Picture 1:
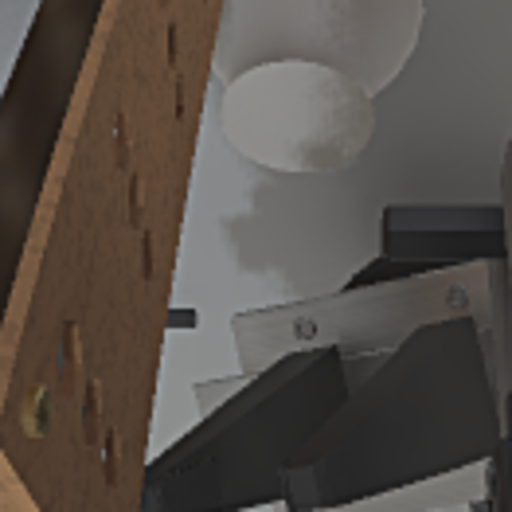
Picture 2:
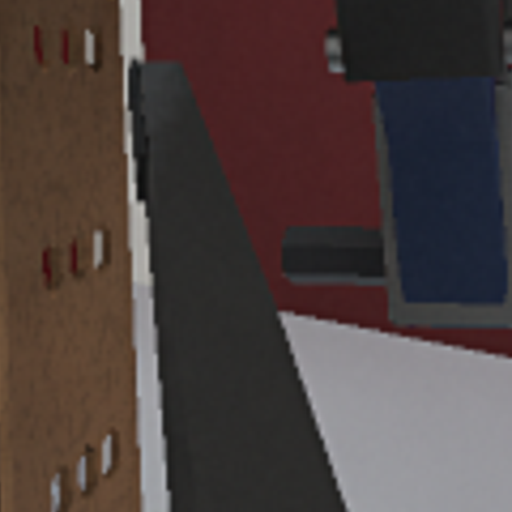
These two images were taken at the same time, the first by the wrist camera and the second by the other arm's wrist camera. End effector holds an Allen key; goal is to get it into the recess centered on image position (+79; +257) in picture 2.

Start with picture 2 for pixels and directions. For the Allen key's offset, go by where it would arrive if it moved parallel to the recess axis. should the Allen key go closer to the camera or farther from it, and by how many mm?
farther from the camera, 3 mm

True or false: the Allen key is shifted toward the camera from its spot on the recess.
True
